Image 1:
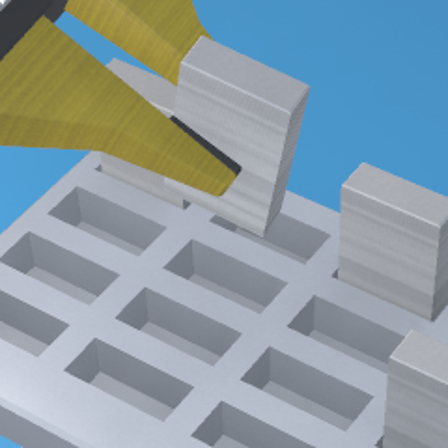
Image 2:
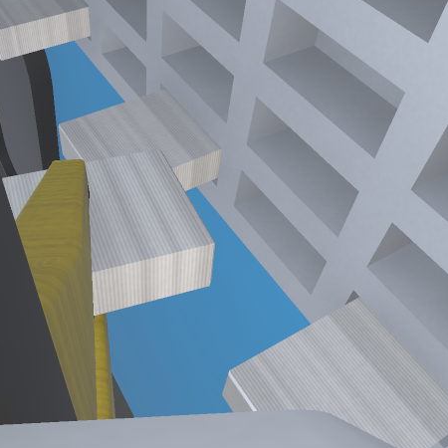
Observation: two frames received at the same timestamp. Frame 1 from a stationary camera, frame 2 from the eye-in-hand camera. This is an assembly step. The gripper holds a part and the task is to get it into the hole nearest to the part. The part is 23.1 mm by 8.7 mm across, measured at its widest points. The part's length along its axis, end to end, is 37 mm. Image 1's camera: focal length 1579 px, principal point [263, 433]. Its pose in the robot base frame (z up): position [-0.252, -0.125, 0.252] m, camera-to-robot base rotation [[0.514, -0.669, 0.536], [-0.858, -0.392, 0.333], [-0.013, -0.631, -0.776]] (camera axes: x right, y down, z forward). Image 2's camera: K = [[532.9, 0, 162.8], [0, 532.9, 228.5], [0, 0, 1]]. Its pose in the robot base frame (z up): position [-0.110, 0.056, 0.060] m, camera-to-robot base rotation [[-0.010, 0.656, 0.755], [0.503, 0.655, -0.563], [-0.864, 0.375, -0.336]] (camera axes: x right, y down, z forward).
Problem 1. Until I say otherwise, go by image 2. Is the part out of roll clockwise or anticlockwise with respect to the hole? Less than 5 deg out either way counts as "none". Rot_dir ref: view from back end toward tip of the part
anticlockwise

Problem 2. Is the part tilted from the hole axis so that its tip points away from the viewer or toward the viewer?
toward

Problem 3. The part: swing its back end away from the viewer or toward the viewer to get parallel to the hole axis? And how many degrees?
toward, 6 deg

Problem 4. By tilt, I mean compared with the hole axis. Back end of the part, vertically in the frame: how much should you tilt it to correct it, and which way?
10°, down

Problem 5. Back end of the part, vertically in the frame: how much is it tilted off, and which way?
10°, up

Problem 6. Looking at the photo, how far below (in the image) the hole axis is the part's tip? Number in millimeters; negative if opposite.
0

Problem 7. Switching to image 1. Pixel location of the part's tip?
[222, 200]

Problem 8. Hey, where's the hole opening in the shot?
[225, 275]

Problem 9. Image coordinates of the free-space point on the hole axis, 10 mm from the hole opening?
[223, 242]

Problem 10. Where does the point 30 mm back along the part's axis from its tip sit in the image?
[241, 99]

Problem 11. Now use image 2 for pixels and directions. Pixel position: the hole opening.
[295, 165]

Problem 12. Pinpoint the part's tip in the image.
[185, 212]

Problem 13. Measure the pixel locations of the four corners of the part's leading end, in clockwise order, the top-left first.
[161, 148], [216, 242], [211, 285], [160, 189]

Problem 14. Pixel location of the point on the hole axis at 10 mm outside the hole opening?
[247, 185]

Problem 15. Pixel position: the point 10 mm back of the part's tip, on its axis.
[122, 226]

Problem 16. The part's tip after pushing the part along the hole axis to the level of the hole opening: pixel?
[295, 165]

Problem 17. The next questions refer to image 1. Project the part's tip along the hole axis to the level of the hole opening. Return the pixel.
[225, 275]

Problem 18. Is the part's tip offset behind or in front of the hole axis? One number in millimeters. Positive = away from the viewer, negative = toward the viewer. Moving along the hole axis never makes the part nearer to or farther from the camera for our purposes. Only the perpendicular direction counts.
0
